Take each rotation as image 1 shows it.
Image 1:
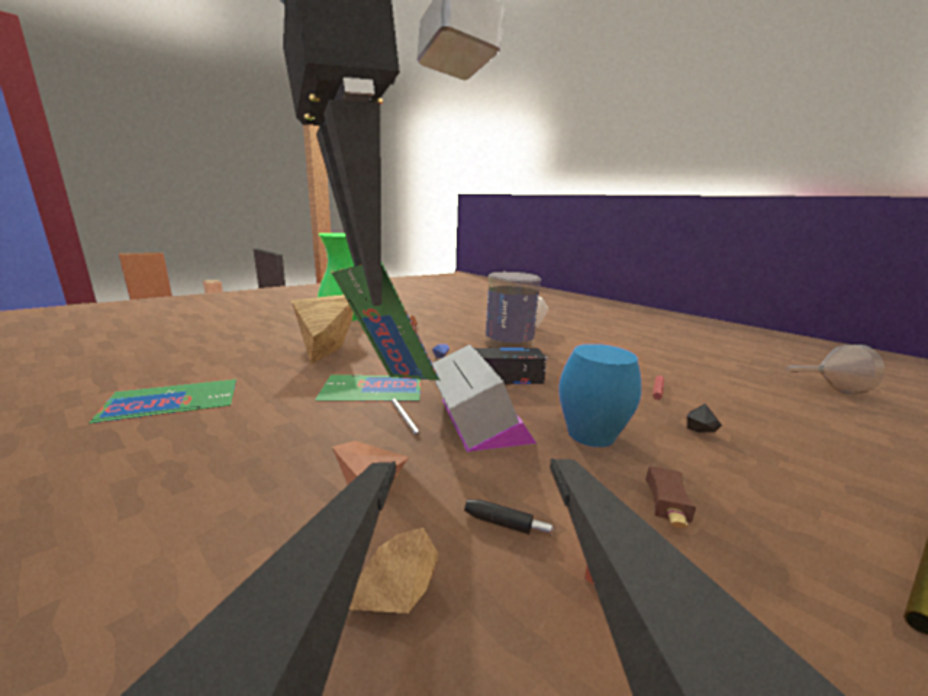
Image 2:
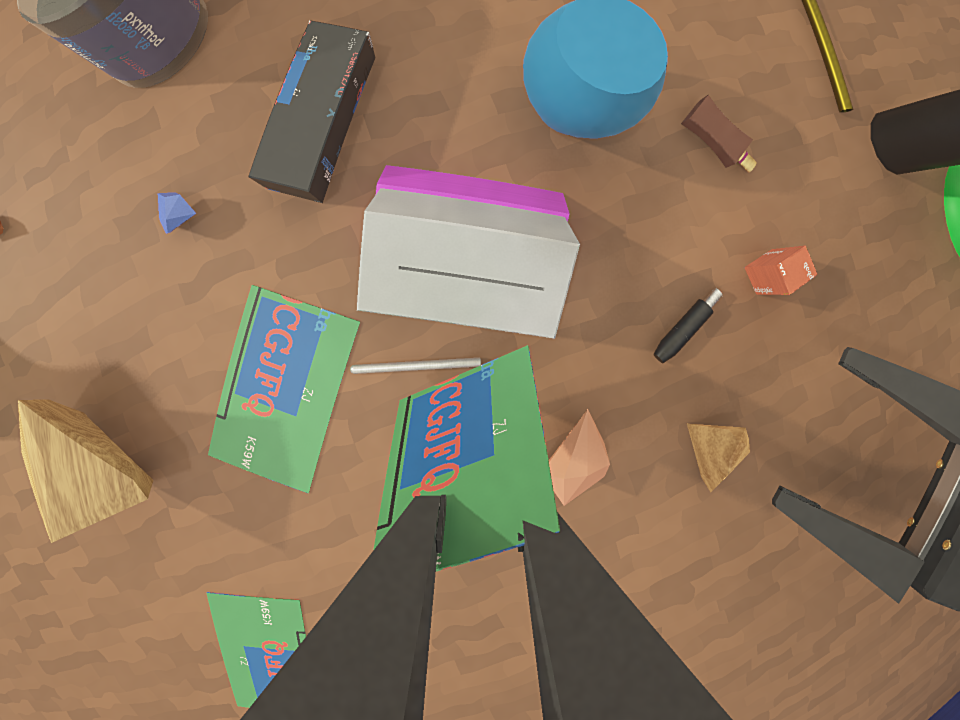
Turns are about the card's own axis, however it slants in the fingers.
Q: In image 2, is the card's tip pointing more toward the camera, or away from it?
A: Away

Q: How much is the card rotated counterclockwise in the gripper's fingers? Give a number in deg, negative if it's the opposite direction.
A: 26
